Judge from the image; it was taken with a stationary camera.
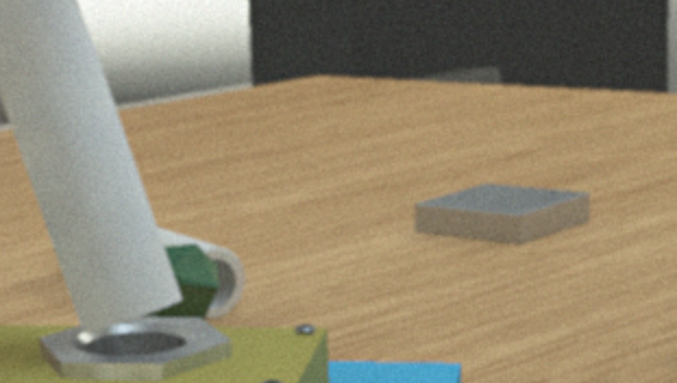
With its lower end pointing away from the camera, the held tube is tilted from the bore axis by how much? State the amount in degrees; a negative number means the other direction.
-12
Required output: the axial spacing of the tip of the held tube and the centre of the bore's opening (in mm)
6 mm
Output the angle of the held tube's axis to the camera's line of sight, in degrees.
87°
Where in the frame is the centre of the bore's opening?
(133, 339)
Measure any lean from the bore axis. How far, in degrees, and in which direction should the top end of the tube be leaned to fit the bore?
16° to the right
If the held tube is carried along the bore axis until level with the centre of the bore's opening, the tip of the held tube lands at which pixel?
(134, 338)
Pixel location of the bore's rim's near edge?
(134, 353)
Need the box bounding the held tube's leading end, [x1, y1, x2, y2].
[83, 299, 181, 333]
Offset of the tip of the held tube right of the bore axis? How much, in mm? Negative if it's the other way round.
0
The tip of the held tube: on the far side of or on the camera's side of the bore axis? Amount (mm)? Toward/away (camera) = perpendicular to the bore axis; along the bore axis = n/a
Can't tell exactly from this view: probably between 8 mm to the camera's side and 3 mm to the far side. I'd look again from closer, or from another side.
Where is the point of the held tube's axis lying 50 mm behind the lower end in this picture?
(73, 145)
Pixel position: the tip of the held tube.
(132, 316)
